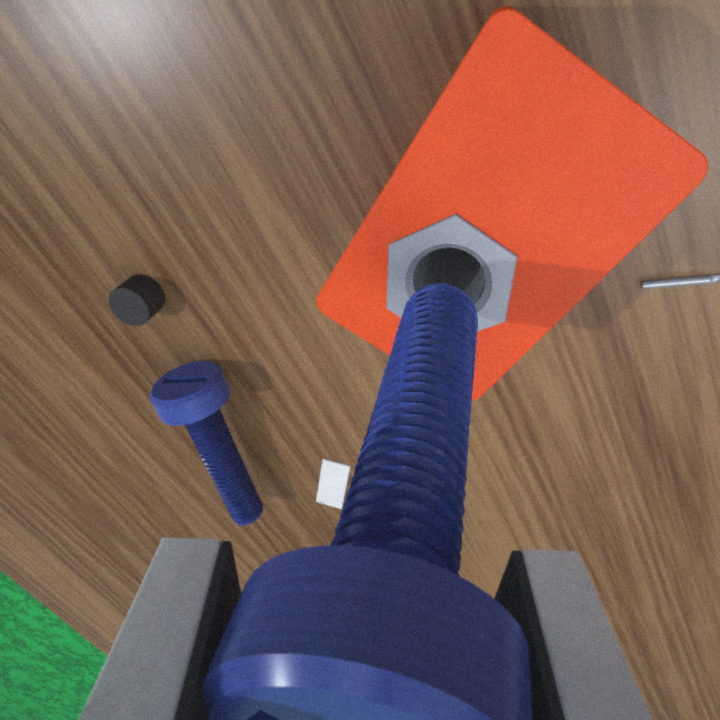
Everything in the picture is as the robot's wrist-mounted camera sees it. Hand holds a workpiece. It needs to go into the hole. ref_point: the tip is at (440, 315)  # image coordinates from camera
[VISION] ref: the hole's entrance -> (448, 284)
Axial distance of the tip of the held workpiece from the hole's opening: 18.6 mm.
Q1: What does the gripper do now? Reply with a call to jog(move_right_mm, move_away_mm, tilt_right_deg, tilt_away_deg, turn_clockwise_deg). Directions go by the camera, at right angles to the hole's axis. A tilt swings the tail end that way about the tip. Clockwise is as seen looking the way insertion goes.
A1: jog(0.4, 0.0, 0, 0, 0)
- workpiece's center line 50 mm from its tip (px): (416, 444)
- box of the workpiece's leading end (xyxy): [407, 284, 475, 344]
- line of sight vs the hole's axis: 26°
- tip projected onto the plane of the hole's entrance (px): (446, 284)
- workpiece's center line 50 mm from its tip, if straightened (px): (416, 444)
